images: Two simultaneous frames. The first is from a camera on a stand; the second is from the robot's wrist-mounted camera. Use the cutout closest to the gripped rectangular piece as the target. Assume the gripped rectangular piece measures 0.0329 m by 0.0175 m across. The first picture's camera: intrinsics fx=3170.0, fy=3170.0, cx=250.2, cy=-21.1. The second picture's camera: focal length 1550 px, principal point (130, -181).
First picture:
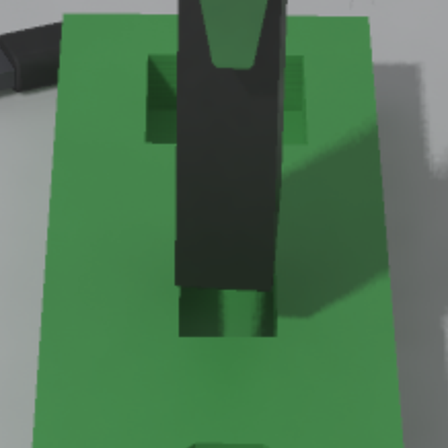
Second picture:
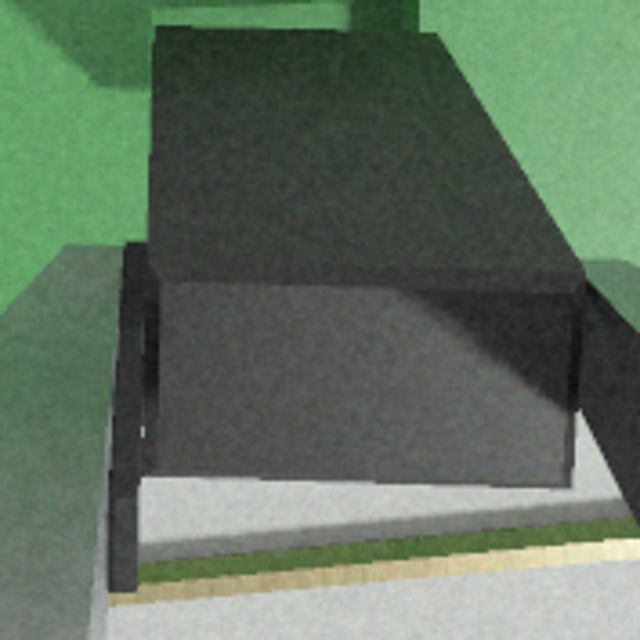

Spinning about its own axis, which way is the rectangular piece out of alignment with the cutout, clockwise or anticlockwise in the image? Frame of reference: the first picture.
It's out clockwise.
